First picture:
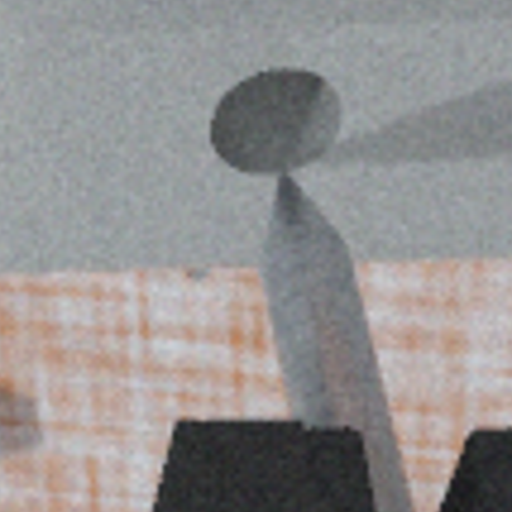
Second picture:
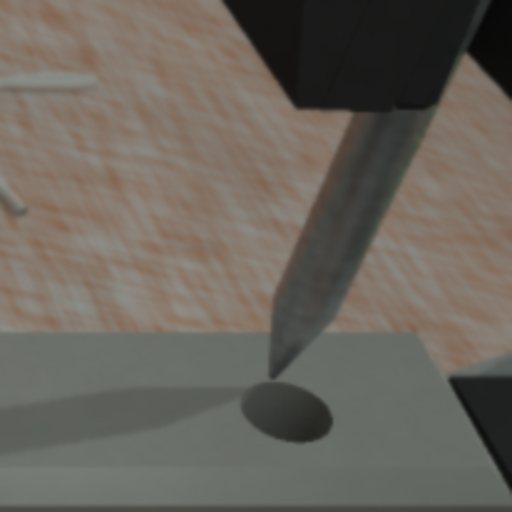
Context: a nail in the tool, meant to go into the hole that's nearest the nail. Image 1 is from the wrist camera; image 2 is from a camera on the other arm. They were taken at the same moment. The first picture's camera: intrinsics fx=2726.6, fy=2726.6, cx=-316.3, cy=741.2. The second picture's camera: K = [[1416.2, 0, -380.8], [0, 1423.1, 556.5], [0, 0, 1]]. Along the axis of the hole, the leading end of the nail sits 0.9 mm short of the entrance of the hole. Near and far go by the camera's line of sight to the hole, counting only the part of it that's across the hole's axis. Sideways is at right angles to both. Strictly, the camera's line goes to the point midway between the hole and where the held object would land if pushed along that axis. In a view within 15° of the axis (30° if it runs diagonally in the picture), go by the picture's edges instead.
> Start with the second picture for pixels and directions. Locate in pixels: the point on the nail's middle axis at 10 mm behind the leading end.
[333, 244]

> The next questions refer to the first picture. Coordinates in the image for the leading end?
[284, 178]

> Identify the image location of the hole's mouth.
[275, 122]

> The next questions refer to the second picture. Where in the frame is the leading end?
[272, 376]

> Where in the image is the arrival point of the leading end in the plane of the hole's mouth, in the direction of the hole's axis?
[267, 387]

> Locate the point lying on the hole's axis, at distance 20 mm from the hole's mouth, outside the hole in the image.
[424, 126]

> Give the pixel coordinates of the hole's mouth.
[286, 411]

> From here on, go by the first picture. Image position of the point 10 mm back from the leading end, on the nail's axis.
[321, 334]

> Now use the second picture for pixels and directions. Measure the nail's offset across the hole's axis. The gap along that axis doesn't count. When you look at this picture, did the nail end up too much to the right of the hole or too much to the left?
left

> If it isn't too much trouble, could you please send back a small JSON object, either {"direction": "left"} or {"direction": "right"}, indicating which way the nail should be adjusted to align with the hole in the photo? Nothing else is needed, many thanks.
{"direction": "right"}

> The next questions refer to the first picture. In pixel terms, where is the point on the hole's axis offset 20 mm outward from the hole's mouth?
[353, 449]

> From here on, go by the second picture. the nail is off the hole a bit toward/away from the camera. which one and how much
away, 1.6 mm

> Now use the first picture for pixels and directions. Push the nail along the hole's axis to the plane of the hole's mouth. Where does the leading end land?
[281, 165]

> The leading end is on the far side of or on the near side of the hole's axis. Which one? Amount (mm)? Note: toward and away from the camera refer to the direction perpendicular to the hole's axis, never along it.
2.3 mm to the far side
